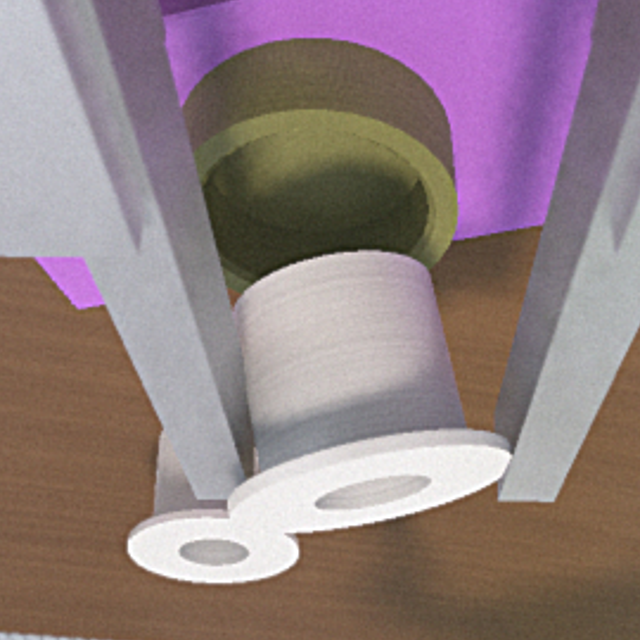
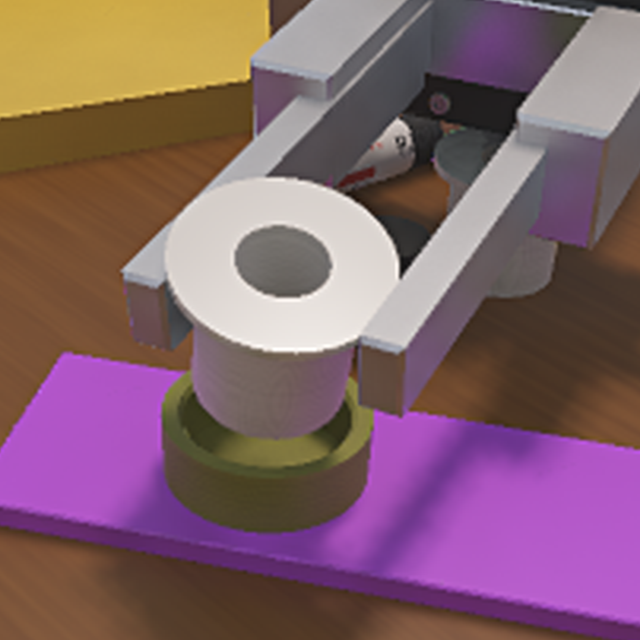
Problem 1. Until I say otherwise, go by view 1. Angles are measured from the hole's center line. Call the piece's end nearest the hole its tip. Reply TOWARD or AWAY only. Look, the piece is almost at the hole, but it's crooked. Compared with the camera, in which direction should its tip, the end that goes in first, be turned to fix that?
AWAY
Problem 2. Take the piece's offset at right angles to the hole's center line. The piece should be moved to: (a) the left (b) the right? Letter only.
a
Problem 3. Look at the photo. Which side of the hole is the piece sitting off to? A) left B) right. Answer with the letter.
B
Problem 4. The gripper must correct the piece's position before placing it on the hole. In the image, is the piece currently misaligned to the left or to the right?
To the right
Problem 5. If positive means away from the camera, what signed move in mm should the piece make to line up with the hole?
-4 mm
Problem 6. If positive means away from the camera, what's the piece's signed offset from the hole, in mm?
+4 mm
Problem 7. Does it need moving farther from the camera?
No.
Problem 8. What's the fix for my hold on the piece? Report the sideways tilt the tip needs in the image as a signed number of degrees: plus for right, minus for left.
10.4°
